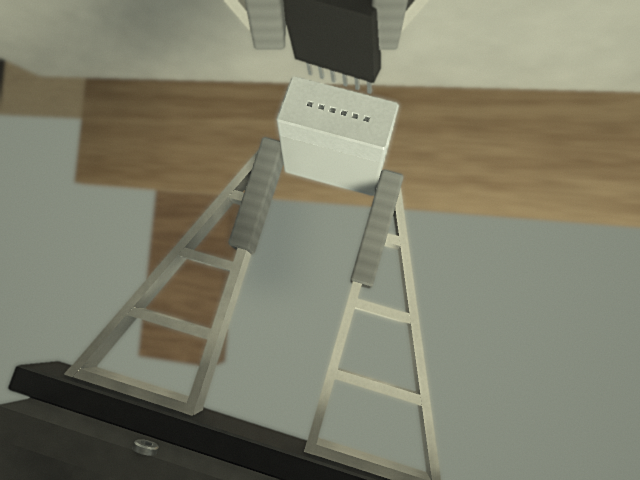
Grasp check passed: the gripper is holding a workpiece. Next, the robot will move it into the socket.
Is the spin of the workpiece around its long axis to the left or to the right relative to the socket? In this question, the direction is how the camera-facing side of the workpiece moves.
Left

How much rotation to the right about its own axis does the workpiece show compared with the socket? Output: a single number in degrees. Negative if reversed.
-7.7

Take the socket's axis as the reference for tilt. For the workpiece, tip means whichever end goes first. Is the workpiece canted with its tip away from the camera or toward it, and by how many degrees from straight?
Tip toward the camera, 2.4°

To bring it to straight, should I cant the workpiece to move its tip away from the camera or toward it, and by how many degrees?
Tip away from the camera, 2.4°
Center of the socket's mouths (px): (338, 111)
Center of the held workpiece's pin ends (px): (339, 83)
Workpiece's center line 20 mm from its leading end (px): (329, 7)
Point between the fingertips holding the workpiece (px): (325, 29)
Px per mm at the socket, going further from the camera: 4.1
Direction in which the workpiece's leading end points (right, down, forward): [0.11, 0.34, 0.93]
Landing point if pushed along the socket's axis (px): (338, 110)
